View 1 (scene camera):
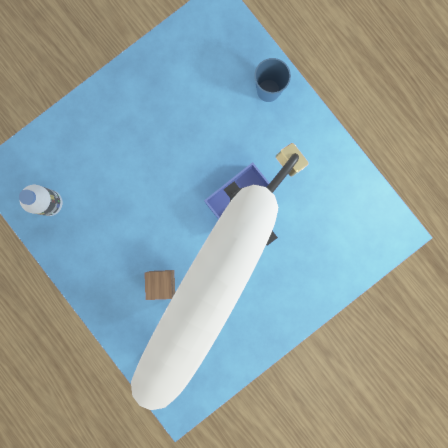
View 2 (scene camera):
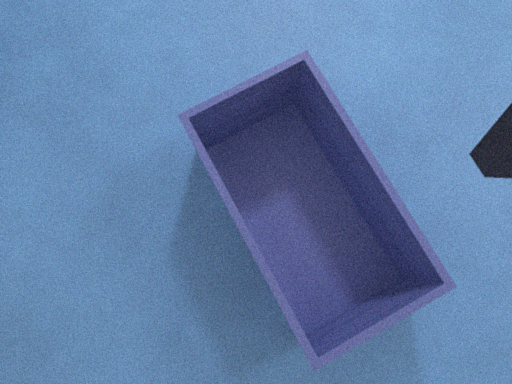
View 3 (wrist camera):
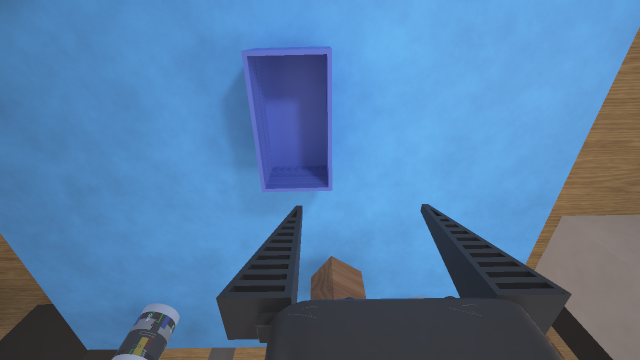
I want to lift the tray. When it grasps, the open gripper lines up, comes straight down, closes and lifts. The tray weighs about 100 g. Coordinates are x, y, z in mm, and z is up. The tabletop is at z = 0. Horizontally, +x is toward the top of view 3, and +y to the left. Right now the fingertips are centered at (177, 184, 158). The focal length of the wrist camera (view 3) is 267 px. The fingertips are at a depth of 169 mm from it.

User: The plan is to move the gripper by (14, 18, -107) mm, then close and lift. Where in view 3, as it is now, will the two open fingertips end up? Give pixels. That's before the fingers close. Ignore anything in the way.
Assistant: (288, 133) and (366, 132)

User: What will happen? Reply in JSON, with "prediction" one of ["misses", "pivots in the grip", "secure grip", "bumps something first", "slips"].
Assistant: {"prediction": "secure grip"}

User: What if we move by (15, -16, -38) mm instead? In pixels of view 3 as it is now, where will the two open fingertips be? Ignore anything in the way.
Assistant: (325, 162) and (428, 161)

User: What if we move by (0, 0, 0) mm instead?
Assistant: (303, 208) and (421, 207)

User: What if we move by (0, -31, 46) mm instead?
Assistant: (361, 263) and (517, 261)

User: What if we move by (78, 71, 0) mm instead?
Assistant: (153, 78) and (306, 77)
